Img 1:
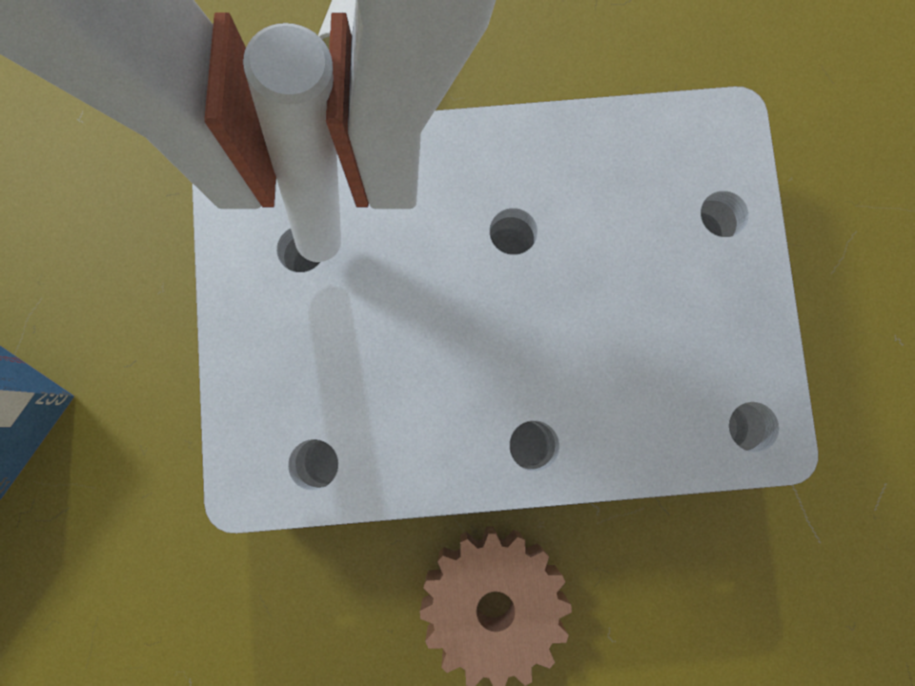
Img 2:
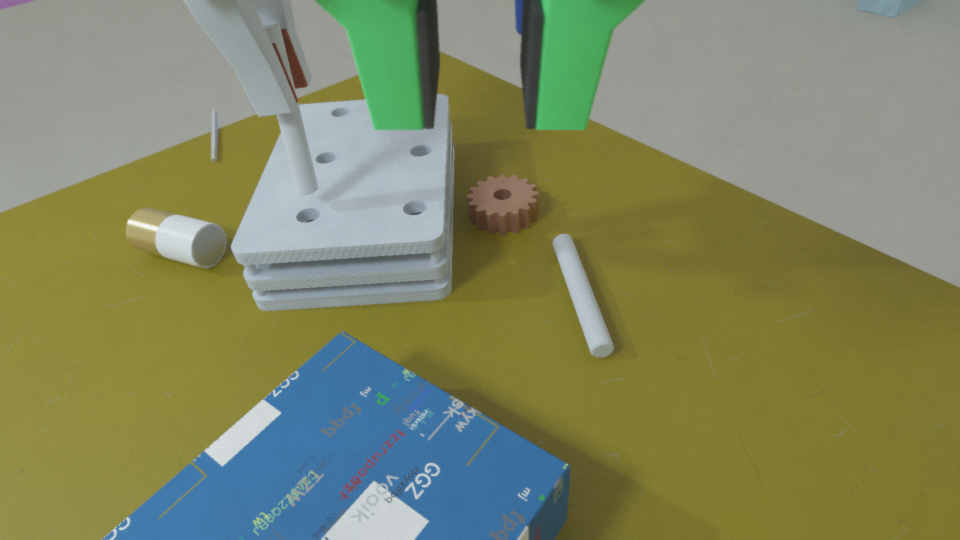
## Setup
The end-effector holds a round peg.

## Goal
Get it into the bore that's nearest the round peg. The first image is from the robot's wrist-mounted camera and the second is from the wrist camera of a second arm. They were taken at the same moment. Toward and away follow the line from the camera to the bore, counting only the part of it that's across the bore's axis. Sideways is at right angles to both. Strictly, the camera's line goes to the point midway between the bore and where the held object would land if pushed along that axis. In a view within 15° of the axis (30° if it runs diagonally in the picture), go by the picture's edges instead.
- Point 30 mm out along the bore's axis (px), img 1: (268, 212)
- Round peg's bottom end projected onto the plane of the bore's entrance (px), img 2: (313, 207)
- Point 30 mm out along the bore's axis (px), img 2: (292, 165)
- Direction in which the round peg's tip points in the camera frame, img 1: [-0.15, 0.13, 0.98]
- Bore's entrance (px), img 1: (300, 248)

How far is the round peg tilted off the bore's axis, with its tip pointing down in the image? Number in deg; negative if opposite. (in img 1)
+1
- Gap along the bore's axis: 10.6 mm

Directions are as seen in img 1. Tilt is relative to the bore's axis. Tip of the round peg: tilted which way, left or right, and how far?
9° to the left

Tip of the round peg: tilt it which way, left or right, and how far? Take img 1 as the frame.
9° to the right
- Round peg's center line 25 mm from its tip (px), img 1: (312, 206)

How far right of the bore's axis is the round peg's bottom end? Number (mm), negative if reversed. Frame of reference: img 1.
+6.8

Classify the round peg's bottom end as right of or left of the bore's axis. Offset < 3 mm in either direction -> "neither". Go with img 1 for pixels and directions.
Right
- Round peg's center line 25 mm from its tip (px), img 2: (296, 144)
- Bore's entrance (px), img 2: (308, 215)
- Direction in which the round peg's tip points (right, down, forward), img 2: [0.07, 0.83, 0.55]

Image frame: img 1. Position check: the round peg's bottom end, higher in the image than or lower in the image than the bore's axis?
Lower

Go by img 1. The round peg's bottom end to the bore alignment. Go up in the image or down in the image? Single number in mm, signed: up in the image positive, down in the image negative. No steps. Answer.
+0.8
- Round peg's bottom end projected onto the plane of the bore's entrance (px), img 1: (326, 252)
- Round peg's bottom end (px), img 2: (308, 190)
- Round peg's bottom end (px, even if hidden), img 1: (318, 240)
